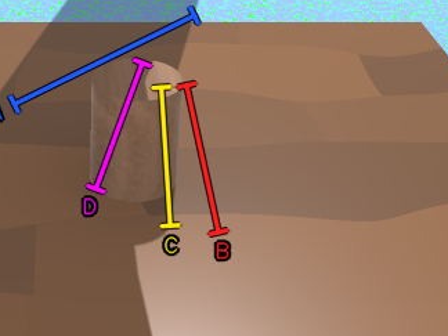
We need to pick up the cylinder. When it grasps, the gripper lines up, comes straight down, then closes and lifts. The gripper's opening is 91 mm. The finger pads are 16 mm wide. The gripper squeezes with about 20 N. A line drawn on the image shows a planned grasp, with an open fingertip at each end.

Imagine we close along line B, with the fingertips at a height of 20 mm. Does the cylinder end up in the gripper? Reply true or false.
false
